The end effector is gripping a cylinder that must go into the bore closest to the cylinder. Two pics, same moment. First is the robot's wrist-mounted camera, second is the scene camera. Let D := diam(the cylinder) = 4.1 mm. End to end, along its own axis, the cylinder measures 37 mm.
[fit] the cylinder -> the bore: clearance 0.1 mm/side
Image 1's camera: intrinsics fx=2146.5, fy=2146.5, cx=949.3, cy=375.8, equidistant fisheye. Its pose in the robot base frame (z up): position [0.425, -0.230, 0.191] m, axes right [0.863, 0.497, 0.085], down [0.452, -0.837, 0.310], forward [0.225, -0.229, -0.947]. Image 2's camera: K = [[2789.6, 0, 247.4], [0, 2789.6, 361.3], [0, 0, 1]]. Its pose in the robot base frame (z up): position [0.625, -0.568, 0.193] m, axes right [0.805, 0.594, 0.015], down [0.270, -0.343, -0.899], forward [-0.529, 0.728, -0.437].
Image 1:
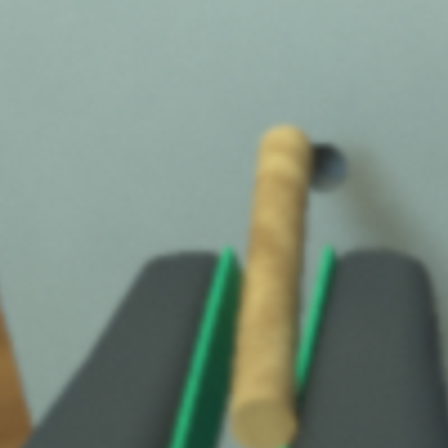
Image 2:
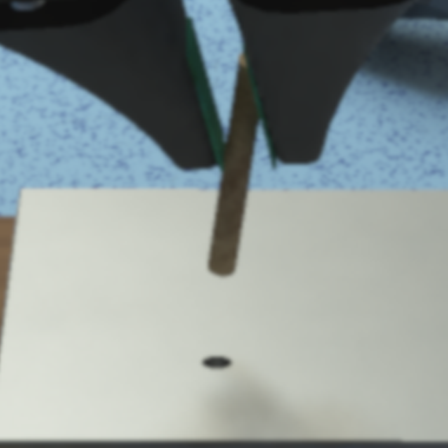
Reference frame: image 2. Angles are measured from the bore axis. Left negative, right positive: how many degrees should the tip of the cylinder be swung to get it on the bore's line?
6°
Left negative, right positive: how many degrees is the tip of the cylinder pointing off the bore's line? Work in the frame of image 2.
-6°
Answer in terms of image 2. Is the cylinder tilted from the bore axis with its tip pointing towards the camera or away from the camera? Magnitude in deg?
17° away
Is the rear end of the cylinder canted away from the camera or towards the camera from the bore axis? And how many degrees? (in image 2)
17° towards
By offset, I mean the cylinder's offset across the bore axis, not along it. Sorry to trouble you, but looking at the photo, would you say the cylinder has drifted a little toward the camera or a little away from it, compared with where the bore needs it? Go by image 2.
away
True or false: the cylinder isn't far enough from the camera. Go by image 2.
False
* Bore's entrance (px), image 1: (322, 168)
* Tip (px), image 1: (285, 150)
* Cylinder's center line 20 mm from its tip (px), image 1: (273, 285)
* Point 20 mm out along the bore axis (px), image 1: (270, 227)
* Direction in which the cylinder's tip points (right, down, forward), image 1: [-0.22, -0.55, 0.80]
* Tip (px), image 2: (221, 267)
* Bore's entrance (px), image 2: (216, 362)
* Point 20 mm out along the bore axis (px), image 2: (218, 233)
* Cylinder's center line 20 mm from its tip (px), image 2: (238, 157)
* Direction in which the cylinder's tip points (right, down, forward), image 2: [-0.12, 0.73, 0.67]
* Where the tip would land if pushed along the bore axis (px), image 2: (220, 349)
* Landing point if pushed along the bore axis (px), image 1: (318, 117)
